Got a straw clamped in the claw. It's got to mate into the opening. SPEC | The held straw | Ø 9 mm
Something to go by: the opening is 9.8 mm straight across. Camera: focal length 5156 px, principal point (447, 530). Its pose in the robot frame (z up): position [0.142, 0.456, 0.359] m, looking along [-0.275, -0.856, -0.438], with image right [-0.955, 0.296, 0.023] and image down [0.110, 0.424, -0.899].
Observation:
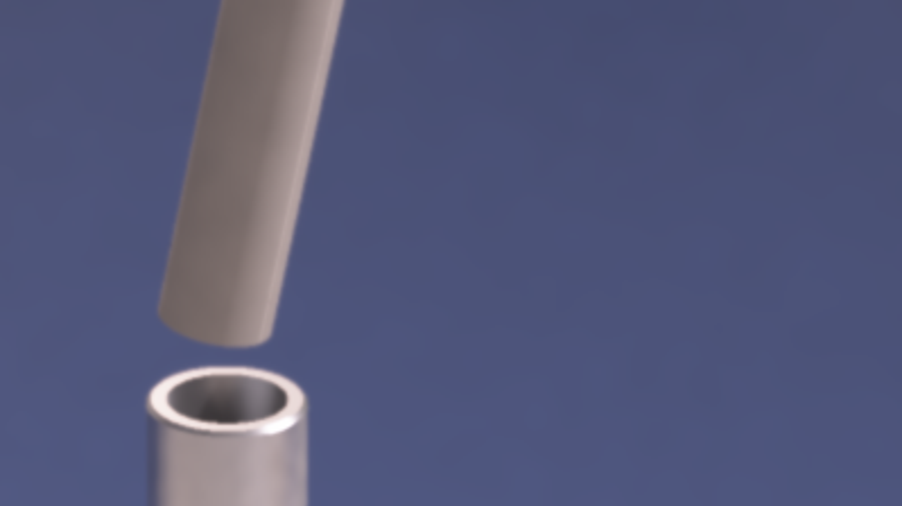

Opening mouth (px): (227, 398)
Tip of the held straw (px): (214, 321)
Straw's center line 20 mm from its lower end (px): (264, 86)
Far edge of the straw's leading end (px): (214, 298)
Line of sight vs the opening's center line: 65°
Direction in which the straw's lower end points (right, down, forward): [-0.21, 0.88, 0.42]
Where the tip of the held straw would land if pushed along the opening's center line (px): (214, 422)

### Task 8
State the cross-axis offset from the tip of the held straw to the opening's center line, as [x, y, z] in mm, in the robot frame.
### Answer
[-2.2, -4.1, 0.0]

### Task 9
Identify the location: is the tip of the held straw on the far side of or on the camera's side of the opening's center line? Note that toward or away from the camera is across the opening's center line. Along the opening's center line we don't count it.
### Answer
Camera's side

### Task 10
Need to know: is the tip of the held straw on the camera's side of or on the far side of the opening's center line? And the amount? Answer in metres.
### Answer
Camera's side, 0.0045 m

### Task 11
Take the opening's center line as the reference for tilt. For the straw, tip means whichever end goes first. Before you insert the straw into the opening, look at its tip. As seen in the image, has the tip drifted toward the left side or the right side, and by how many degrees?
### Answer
The left side, 11 degrees

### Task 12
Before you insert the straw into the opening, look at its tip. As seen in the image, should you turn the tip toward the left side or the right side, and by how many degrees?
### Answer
The right side, 11 degrees

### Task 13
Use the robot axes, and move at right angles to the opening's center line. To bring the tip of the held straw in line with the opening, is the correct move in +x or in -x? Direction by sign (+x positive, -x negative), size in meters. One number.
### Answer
-0.0022

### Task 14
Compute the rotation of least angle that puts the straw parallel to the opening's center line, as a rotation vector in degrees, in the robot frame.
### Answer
[3, 10, 0]

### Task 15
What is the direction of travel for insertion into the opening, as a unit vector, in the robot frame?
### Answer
[0.00, 0.00, -1.00]

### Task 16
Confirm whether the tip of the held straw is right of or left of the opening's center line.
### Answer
Left
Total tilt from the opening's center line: 11°
